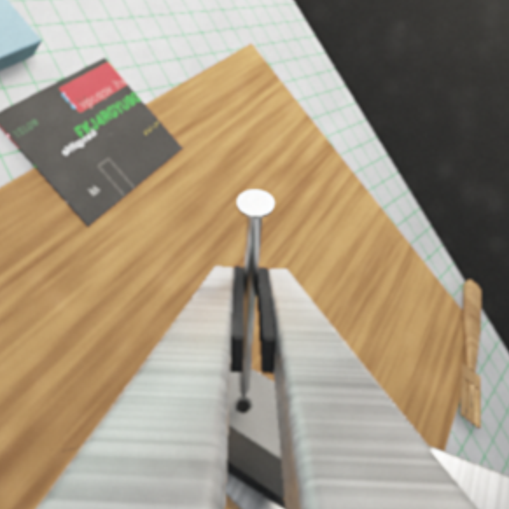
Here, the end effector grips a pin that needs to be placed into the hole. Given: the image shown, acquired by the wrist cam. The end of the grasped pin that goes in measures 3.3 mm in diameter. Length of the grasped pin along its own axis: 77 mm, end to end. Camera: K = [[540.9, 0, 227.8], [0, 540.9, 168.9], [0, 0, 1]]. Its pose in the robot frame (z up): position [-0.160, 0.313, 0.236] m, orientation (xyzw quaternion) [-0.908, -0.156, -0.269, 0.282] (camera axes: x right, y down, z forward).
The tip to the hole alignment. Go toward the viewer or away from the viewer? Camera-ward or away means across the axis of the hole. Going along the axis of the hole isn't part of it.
Toward
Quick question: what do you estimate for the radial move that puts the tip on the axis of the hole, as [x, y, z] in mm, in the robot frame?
[-0.2, -1.7, 0.4]
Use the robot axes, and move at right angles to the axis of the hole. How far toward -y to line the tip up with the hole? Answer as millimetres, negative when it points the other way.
1.7
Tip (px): [243, 396]
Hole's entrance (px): [243, 405]
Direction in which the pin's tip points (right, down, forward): [-0.01, 0.78, 0.62]
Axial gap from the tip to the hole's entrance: 1.5 mm
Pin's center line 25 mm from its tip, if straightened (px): [246, 347]
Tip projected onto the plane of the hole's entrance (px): [243, 399]
